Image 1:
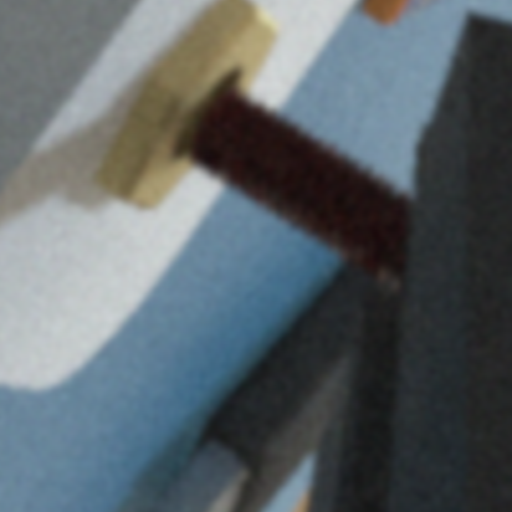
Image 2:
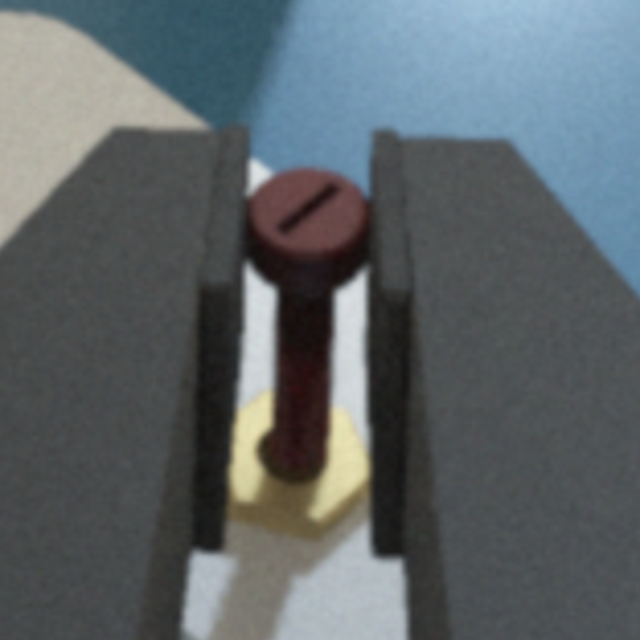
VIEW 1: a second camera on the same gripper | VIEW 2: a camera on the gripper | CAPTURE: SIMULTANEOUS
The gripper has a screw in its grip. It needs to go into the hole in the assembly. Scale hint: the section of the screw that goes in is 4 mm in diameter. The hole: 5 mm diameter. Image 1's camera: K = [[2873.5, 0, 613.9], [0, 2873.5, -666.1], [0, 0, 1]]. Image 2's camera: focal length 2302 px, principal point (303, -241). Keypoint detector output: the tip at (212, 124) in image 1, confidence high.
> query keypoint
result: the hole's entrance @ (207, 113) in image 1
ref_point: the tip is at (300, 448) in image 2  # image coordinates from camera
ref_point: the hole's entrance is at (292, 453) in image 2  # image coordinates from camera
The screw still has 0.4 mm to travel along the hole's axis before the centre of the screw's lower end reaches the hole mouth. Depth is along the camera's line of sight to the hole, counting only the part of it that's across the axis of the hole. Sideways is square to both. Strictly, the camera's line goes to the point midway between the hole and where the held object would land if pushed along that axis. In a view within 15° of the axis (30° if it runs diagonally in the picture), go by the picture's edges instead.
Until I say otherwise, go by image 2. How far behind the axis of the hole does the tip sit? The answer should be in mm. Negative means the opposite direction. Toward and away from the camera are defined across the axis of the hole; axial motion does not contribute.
0.3
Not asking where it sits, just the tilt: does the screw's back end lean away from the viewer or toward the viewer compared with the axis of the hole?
Toward
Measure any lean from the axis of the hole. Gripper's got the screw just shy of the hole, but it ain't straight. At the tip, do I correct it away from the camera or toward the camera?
Toward
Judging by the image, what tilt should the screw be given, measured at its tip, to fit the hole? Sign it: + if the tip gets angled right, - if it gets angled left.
-6°
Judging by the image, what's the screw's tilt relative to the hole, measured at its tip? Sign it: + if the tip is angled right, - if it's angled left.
6°
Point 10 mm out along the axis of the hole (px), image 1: (389, 247)
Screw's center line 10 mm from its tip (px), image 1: (401, 240)
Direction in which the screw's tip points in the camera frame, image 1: [-0.85, -0.41, 0.32]
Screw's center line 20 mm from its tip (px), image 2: (307, 236)
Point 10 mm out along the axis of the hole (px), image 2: (314, 351)
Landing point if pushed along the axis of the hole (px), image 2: (300, 451)
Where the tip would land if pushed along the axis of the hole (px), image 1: (206, 119)
